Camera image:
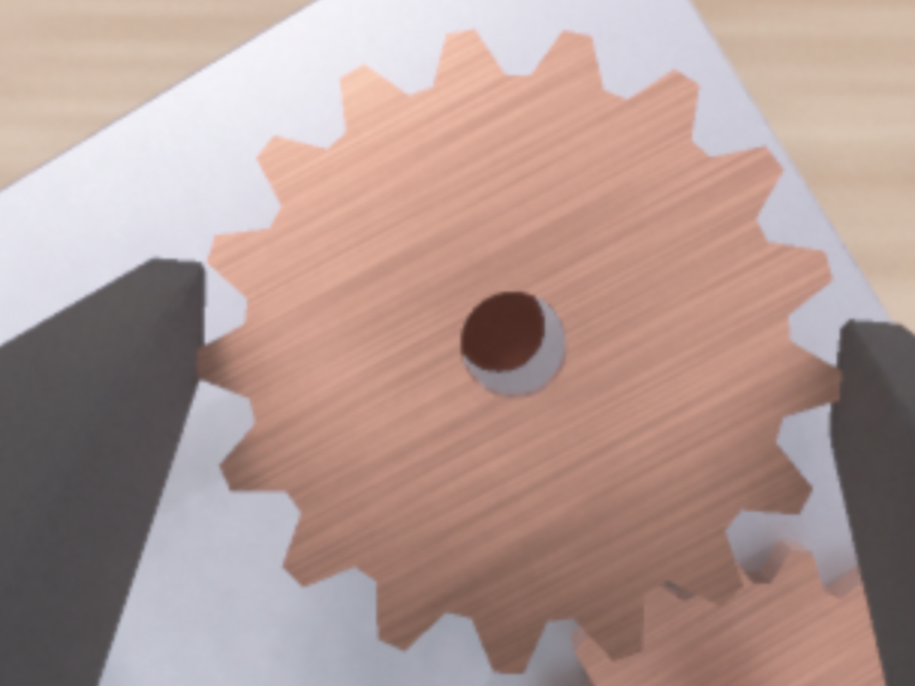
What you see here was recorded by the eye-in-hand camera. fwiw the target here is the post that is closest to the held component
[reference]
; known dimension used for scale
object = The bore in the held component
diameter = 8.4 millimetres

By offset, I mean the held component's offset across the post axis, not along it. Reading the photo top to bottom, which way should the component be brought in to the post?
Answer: Toward the top
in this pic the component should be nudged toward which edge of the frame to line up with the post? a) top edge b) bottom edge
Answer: a
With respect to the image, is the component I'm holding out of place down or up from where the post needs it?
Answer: down
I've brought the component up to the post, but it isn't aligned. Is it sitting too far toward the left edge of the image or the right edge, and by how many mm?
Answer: The right edge, 0.8 mm
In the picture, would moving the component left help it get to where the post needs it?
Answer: Yes
